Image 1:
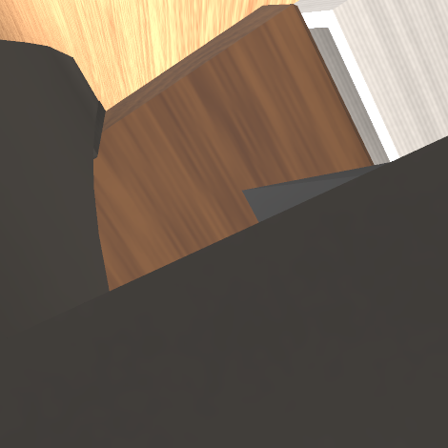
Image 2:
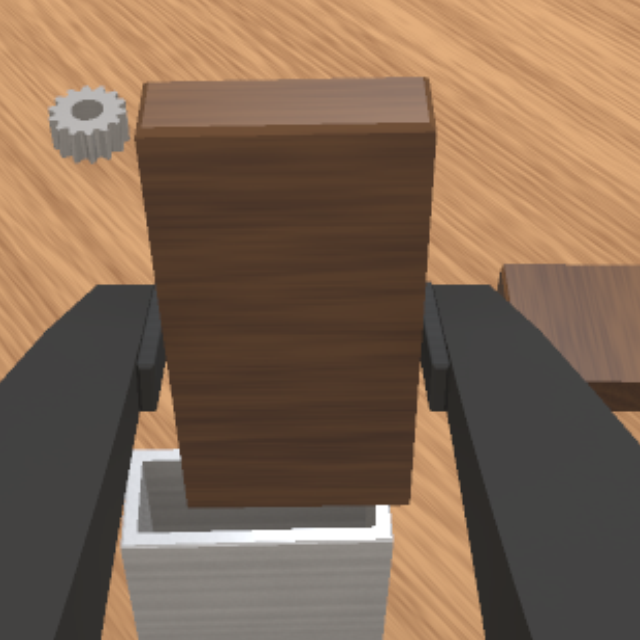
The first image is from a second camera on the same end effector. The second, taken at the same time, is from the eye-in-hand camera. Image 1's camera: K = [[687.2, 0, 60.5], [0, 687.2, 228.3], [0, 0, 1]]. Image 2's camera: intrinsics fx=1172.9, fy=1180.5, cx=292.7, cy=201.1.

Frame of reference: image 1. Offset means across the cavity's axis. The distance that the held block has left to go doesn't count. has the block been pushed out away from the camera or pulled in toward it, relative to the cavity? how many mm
pulled in toward the camera, 1 mm
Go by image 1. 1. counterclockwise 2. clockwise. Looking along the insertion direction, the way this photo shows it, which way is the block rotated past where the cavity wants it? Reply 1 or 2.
2
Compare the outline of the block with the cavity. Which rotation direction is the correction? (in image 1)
Counterclockwise
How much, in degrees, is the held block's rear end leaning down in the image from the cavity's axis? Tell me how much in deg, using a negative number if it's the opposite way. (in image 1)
0
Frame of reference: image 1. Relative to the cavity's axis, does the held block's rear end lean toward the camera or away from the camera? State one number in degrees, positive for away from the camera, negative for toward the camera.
2
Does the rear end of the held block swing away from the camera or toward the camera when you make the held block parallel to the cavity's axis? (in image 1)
Toward
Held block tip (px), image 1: (328, 96)
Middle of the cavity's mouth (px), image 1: (353, 129)
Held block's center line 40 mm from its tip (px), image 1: (122, 232)
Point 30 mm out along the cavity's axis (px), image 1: (199, 230)
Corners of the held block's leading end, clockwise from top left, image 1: (271, 6), (297, 5), (383, 184), (354, 172)
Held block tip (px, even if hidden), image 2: (298, 481)
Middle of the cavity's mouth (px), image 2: (256, 493)
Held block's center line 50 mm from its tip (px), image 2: (290, 256)
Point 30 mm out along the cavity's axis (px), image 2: (252, 375)
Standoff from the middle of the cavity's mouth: 0.001 m
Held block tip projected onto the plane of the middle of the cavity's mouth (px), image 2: (298, 483)
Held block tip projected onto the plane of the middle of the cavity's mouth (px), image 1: (331, 94)
